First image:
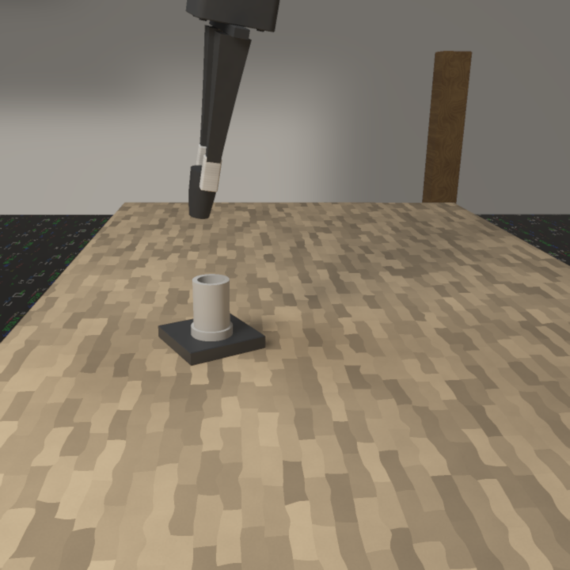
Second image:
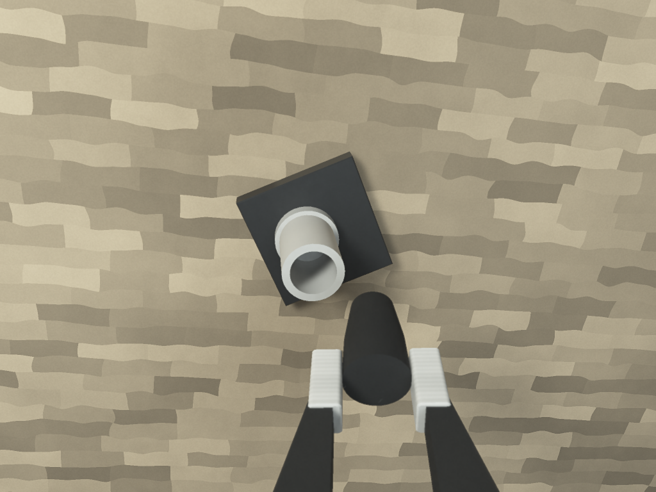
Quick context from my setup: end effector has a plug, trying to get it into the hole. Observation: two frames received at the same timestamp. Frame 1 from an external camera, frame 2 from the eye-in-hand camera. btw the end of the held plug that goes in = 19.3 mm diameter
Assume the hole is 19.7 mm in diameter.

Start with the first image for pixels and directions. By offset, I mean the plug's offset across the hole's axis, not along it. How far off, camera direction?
16 mm too far from the camera.
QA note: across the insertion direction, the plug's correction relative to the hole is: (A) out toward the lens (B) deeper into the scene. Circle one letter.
A
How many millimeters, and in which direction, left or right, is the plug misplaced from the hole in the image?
7 mm, left
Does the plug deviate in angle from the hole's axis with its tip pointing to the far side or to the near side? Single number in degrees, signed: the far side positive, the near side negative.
7
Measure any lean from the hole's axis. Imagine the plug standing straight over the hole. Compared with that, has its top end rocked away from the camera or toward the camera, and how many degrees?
Toward the camera, 7 degrees.
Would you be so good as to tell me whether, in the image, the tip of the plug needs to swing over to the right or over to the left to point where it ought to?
It needs to swing 9° over to the right.
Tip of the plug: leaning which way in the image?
Left
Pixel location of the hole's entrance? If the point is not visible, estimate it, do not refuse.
(210, 279)
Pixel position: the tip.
(199, 215)
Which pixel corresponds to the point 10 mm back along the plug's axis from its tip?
(200, 202)
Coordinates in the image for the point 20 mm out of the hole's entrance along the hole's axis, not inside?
(210, 252)
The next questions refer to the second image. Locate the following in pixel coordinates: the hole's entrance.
(313, 273)
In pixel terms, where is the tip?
(372, 309)
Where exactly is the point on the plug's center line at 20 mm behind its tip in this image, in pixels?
(374, 348)
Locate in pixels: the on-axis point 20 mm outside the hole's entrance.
(317, 295)
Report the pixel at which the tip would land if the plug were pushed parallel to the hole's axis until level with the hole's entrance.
(353, 258)
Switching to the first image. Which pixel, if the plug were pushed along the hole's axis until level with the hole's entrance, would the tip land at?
(200, 273)
